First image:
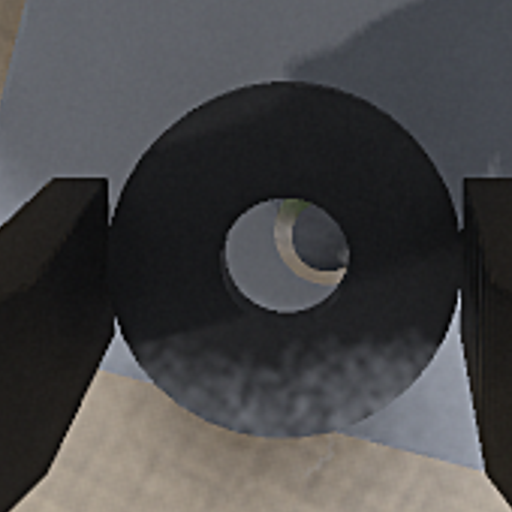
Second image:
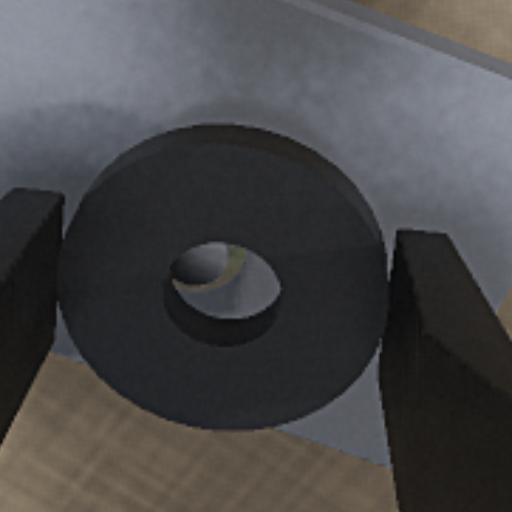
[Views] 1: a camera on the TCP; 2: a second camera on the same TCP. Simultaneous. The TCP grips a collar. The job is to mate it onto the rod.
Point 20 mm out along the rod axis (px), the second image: (171, 356)
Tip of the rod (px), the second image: (193, 255)
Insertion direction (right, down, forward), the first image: [0.00, -0.07, 1.00]
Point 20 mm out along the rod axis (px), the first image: (319, 293)
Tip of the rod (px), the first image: (327, 236)
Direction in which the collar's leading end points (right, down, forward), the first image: [-0.04, -0.03, 1.00]
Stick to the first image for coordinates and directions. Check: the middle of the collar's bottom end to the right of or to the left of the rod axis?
Left
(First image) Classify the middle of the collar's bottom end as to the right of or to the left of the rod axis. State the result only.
Left
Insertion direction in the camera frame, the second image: [0.01, -0.32, 0.95]
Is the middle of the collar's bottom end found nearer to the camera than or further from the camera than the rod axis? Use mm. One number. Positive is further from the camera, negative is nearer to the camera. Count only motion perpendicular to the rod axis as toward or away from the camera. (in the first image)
1.4
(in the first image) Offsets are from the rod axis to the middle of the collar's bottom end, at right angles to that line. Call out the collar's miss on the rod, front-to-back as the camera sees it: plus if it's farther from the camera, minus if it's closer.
+1.4 mm
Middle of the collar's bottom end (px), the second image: (227, 269)
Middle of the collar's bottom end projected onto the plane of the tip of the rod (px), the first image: (289, 242)
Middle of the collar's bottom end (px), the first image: (287, 250)
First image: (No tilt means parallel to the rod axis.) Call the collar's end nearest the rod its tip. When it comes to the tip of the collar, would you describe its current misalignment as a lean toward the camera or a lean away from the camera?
Away
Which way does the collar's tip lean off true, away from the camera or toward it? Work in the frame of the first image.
Away
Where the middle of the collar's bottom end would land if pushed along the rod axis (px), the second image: (229, 254)
